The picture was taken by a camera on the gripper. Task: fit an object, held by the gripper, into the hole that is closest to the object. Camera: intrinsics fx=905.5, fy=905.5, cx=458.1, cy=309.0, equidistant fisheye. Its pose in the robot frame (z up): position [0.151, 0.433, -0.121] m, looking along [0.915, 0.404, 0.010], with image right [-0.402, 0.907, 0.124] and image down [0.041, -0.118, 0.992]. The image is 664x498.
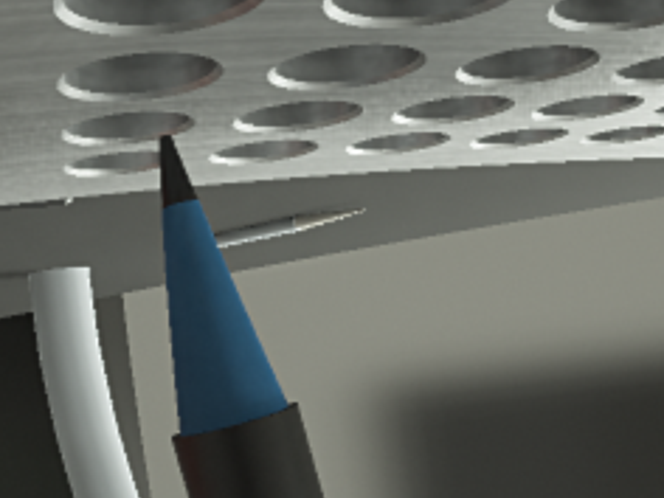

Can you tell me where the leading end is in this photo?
[164, 136]
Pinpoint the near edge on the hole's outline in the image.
[138, 55]
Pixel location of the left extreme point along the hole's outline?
[64, 87]
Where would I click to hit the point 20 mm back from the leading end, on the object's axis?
[239, 437]
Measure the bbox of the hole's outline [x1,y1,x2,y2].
[64, 54, 216, 99]
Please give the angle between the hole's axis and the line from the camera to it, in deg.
73.9 degrees
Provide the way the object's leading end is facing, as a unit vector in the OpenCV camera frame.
[-0.25, -0.97, -0.02]
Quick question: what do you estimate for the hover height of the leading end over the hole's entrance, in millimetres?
4.3 mm
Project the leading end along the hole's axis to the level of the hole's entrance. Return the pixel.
[160, 73]
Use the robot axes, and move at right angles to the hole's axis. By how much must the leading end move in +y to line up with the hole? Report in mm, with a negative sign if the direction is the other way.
-1.3
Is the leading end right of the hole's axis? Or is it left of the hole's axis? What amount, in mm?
Right, 1.3 mm
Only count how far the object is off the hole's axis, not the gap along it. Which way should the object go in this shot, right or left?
It should go left.
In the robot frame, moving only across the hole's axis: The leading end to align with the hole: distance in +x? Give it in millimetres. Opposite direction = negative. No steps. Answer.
+1.0
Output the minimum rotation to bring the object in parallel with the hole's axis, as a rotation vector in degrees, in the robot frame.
[7, 2, 0]
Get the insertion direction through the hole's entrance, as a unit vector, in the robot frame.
[0.00, 0.00, -1.00]
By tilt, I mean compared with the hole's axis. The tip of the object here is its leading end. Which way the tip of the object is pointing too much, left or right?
It points too much to the left.
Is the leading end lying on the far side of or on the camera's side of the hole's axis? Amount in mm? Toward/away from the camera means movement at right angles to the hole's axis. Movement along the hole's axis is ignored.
Camera's side, 0.8 mm
